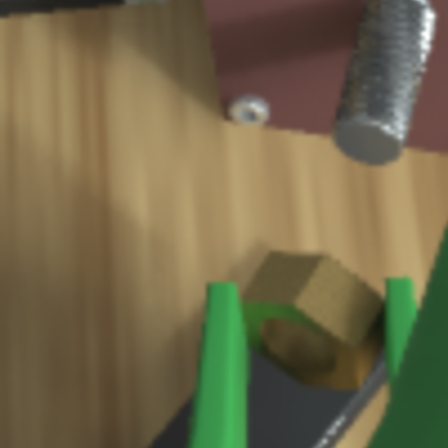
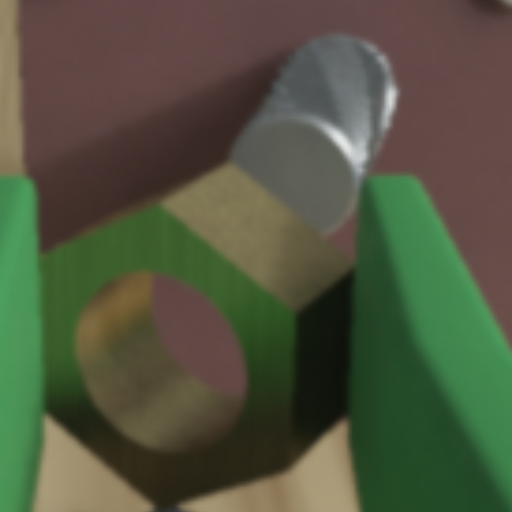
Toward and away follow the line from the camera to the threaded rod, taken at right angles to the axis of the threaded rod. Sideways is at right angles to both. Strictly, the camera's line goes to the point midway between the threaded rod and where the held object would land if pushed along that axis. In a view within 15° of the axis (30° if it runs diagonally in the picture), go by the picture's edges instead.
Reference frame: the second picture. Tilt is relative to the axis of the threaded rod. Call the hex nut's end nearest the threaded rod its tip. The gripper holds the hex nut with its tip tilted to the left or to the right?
The tip is tilted to the right.
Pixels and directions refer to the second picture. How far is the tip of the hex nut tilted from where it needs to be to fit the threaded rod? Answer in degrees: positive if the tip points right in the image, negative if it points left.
+15°
